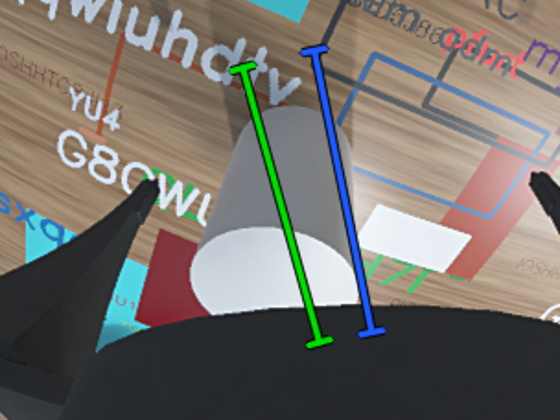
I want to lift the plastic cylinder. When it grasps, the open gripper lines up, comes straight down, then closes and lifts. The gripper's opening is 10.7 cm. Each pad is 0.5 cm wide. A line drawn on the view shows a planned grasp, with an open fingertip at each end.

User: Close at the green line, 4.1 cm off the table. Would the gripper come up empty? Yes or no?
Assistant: No
